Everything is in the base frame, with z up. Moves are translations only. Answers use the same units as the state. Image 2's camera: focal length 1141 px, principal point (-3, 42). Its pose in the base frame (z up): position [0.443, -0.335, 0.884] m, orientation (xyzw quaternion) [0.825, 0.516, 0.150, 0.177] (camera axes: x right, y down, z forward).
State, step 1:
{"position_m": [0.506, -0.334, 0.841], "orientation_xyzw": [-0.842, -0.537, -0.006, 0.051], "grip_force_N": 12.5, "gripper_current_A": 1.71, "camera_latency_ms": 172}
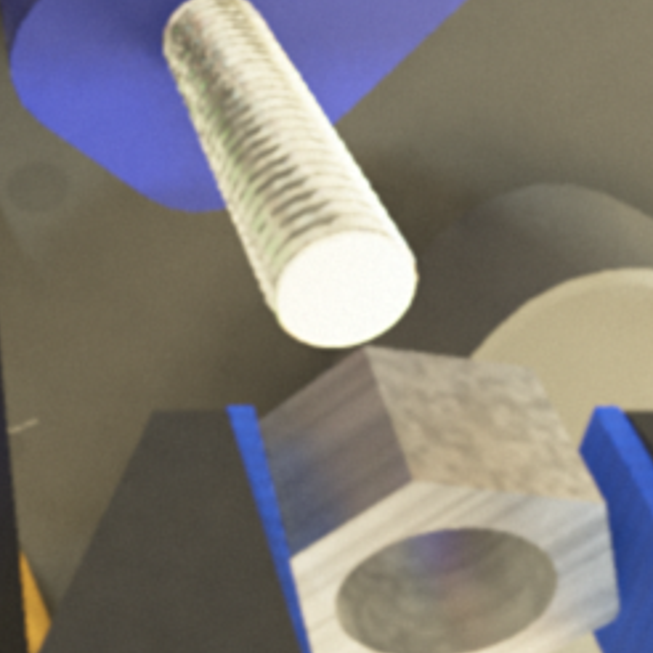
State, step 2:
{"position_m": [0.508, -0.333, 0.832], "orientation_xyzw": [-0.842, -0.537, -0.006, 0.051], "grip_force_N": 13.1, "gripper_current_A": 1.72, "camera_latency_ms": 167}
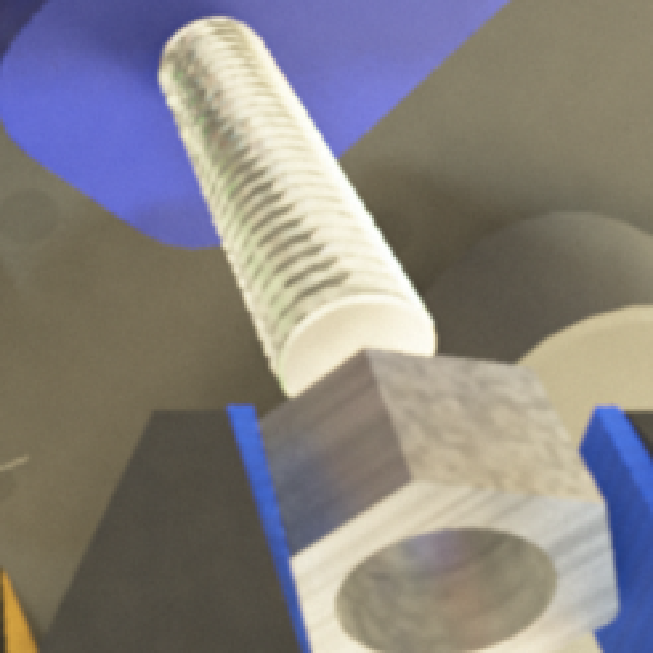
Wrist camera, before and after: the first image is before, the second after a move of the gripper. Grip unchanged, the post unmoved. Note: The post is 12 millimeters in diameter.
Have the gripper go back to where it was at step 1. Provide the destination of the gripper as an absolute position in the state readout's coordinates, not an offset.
[0.506, -0.334, 0.841]
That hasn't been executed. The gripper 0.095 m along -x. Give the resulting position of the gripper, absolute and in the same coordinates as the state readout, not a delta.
[0.413, -0.333, 0.832]
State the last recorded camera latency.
167 ms
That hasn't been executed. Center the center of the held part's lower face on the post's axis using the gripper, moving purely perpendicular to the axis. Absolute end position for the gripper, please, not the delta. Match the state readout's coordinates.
[0.507, -0.332, 0.832]
